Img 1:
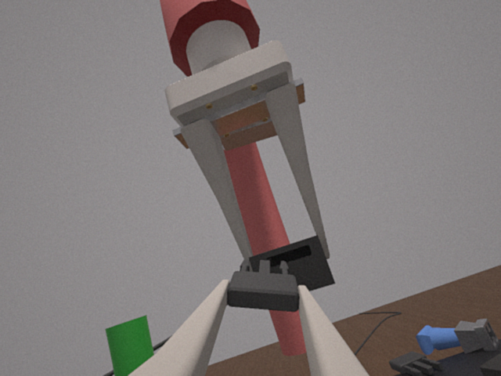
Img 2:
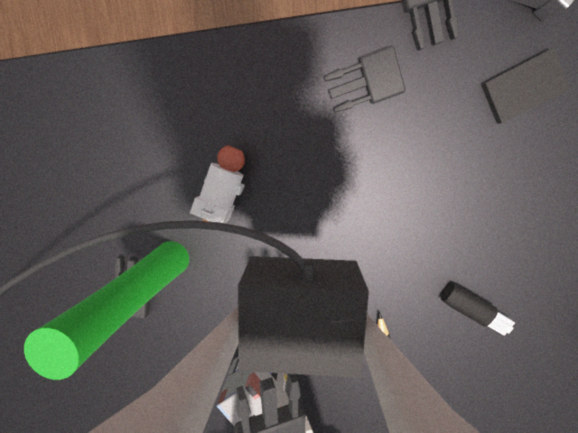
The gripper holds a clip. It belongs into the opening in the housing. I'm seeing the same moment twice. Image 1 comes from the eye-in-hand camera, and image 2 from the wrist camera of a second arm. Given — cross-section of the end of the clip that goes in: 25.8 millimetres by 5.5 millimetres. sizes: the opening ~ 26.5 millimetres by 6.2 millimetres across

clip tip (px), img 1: (264, 264)
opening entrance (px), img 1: (288, 256)
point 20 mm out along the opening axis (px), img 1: (286, 257)
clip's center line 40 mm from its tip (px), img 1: (263, 294)
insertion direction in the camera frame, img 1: [0.20, 0.19, 0.96]
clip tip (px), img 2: (267, 384)
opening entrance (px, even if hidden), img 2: (304, 362)
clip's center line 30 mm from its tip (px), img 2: (270, 427)
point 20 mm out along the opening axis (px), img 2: (302, 407)
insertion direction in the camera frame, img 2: [0.02, -0.97, -0.25]
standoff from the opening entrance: 10.8 mm
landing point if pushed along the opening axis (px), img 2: (267, 359)
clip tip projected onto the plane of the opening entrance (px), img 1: (267, 264)
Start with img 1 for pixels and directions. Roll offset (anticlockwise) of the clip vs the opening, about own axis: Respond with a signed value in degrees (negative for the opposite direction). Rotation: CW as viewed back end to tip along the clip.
-22.5
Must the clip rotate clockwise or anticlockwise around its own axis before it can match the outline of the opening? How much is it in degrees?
anticlockwise, 22.5°
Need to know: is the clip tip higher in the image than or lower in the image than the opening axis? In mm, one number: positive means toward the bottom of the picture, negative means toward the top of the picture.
4.5
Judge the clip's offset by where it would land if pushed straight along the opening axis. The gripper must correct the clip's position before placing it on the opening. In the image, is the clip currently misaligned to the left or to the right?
To the left
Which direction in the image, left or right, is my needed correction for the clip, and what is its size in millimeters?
Right, 12.8 mm
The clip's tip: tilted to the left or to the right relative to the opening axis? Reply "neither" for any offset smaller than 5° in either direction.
left
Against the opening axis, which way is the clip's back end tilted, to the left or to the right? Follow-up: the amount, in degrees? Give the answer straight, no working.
right, 6.6°
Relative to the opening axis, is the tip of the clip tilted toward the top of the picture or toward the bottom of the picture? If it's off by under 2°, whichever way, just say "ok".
up
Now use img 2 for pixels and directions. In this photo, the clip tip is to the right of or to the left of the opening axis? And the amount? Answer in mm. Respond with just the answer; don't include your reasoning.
left, 13.6 mm
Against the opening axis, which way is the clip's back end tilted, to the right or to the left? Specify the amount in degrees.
right, 2.2°
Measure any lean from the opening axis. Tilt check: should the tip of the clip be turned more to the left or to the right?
right
